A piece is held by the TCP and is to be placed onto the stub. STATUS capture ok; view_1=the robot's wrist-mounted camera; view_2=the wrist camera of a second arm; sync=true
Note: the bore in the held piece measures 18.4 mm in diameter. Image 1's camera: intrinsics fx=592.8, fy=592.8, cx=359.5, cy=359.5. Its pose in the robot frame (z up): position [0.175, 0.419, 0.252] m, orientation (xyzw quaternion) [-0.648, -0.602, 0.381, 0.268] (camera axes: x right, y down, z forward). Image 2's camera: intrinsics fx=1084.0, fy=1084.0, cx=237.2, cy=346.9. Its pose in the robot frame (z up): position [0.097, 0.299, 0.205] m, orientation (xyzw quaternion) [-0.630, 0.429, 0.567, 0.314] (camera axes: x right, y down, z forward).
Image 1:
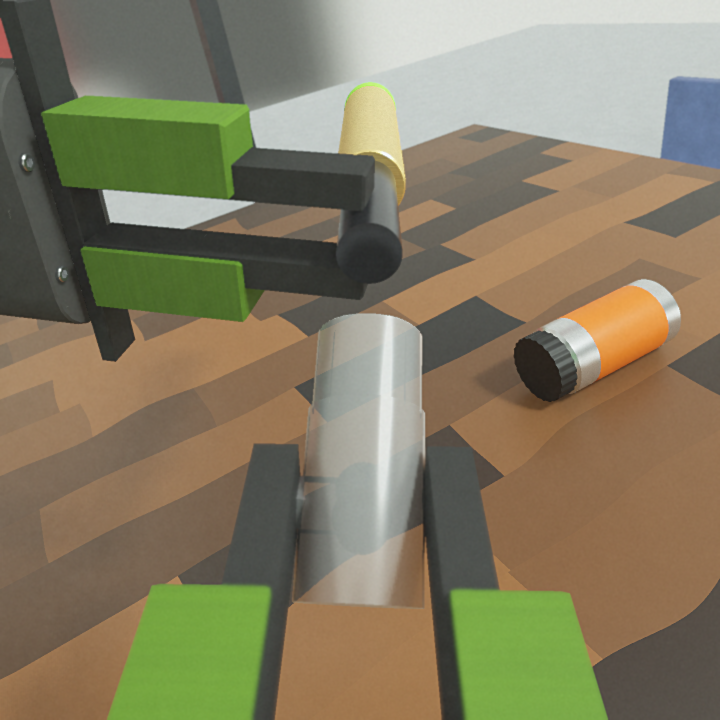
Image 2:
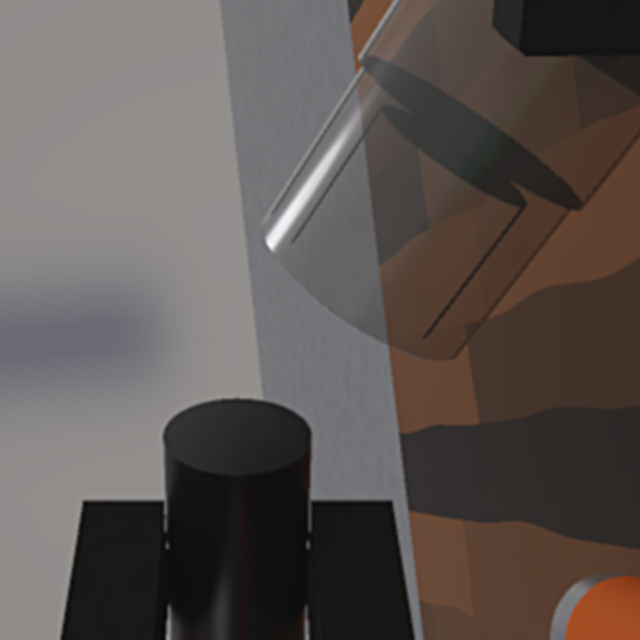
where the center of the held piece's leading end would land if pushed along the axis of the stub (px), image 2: (353, 432)
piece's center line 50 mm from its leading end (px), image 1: (360, 542)
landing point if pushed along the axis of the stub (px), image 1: (370, 299)
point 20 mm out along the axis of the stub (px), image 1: (369, 291)
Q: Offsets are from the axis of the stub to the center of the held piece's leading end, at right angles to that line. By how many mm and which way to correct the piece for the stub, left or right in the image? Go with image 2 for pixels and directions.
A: 13.7 mm left
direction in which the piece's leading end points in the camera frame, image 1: [0.05, -0.92, 0.40]
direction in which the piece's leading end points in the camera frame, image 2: [-0.51, 0.76, 0.41]
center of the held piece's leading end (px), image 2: (361, 285)
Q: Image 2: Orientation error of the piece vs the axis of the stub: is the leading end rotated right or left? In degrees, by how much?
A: left, 31°
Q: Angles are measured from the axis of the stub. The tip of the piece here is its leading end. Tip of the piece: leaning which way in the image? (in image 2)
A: Left
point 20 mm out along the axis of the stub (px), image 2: (237, 277)
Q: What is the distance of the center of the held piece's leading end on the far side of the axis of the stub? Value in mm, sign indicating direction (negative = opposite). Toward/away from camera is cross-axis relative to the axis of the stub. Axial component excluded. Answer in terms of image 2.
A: +1.4
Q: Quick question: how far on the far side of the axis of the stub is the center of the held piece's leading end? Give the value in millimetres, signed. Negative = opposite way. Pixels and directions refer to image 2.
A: +1.4
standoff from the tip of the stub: 18.9 mm
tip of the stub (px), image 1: (369, 254)
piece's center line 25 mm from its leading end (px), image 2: (498, 93)
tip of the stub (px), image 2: (237, 434)
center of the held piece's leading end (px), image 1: (370, 337)
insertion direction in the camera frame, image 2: [0.00, 0.90, 0.44]
